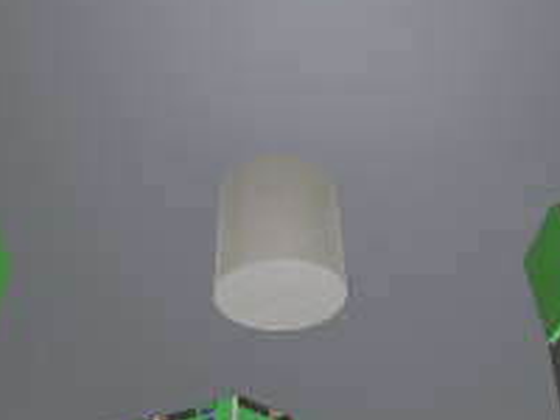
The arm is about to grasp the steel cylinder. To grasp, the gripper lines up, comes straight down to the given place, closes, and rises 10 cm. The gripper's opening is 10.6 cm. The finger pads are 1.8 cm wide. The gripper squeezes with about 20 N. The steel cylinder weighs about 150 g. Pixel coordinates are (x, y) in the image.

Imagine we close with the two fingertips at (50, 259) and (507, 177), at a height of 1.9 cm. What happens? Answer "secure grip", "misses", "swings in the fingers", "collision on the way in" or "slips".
secure grip
